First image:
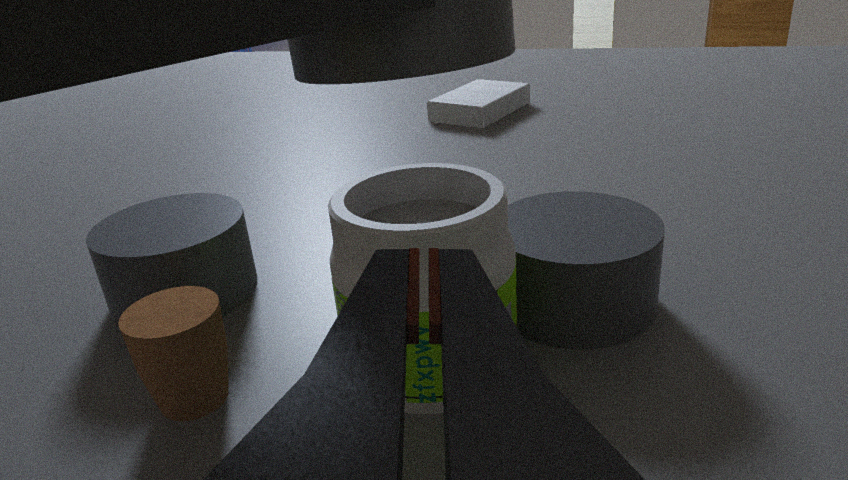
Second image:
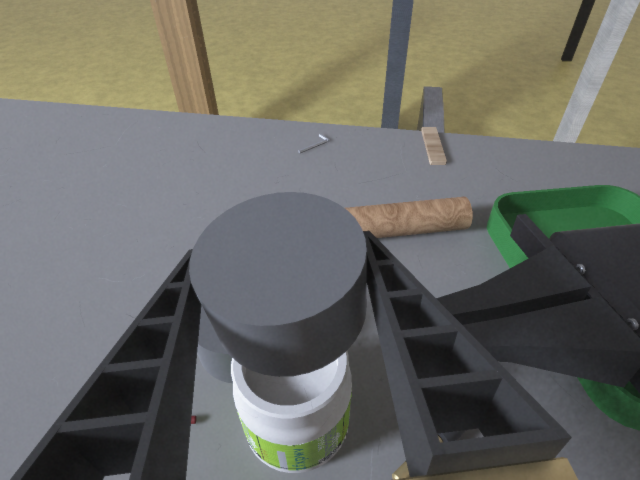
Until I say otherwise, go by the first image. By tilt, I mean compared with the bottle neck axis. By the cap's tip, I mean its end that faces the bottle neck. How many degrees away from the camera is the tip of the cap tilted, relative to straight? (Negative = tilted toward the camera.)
-4.5°
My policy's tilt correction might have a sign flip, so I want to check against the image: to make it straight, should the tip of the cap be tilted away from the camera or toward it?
The tip should be tilted away from the camera.
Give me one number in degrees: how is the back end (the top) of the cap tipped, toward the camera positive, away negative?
-4.5°
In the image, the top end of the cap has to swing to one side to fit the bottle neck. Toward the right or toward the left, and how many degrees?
Toward the right, 2.4°
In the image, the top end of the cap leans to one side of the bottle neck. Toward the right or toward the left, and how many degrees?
Toward the left, 2.4°
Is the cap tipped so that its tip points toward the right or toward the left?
Its tip points toward the right.
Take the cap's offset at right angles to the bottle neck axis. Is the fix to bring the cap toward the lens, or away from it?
Away from the lens, 3 mm.
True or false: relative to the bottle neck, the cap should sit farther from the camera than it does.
True
